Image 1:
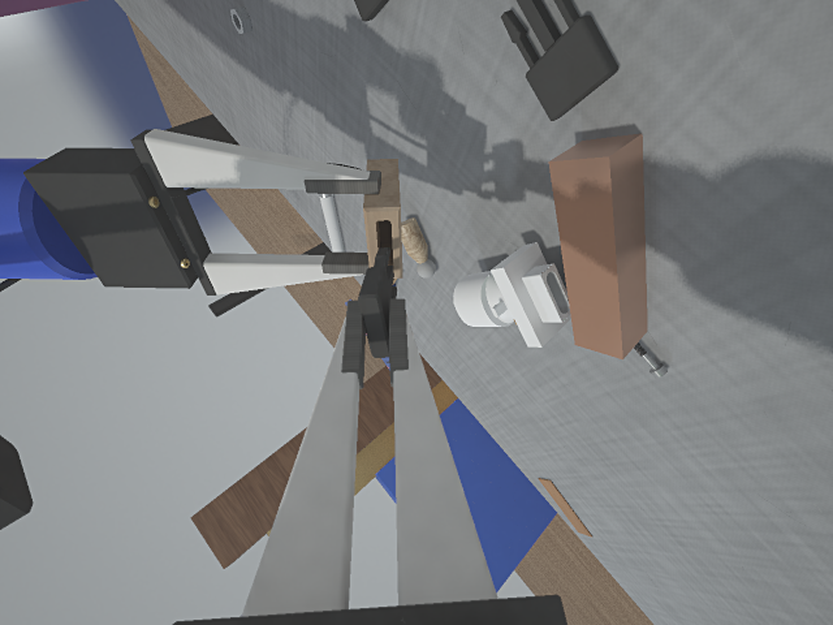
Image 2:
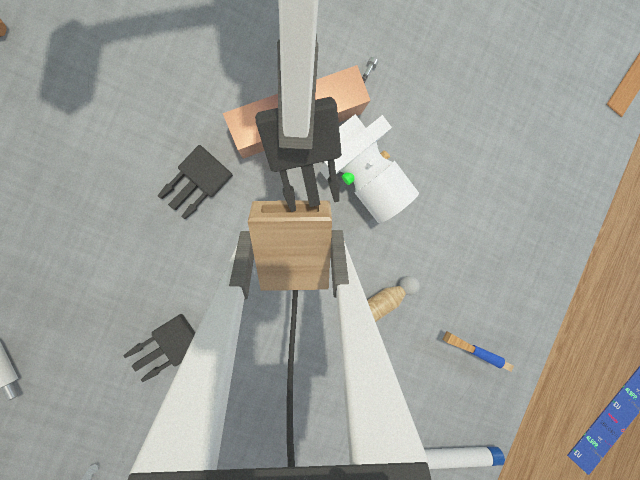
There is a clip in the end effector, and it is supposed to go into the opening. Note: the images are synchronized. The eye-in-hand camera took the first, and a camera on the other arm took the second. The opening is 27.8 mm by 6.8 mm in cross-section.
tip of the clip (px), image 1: (388, 270)
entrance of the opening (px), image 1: (385, 247)
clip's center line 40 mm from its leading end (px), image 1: (377, 319)
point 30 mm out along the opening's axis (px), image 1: (385, 289)
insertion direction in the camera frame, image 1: [-0.06, -0.69, 0.72]
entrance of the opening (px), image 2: (290, 208)
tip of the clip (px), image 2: (314, 203)
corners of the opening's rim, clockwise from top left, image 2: (262, 204), (318, 203), (319, 212), (260, 212)
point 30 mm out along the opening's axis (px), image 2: (286, 149)
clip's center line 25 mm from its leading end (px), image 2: (305, 158)
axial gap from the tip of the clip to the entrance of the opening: 2.3 mm
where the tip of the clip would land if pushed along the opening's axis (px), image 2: (314, 207)
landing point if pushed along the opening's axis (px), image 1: (388, 267)
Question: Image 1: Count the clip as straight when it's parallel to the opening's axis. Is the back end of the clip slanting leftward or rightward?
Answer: It slants leftward.
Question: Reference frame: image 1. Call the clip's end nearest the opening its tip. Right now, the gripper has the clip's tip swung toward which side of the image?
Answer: Right
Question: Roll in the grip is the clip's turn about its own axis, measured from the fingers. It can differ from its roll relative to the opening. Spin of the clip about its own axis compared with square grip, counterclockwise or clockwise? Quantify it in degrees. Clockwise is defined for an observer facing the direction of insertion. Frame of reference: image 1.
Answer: counterclockwise, 6.8 deg
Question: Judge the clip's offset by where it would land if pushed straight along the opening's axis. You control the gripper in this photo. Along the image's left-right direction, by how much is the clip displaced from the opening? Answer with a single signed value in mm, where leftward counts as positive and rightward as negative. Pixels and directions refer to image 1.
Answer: -1.4 mm
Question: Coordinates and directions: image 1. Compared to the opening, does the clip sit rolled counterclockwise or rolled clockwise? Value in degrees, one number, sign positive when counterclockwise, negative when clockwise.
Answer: 7.2
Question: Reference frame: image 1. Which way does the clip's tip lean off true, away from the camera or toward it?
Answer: Away
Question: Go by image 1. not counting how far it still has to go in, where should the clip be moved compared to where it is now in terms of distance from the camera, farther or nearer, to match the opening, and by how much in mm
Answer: nearer, 11.6 mm
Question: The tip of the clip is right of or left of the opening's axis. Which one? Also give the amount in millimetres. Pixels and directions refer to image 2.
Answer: right, 11.7 mm
